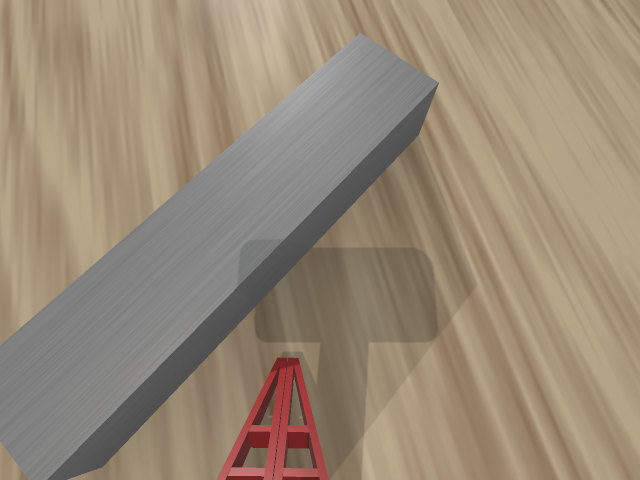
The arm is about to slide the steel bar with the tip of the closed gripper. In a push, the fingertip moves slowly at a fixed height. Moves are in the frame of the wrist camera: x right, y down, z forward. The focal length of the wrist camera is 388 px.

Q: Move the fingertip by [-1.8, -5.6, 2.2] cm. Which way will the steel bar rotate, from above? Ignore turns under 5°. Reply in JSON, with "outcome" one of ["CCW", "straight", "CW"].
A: {"outcome": "straight"}
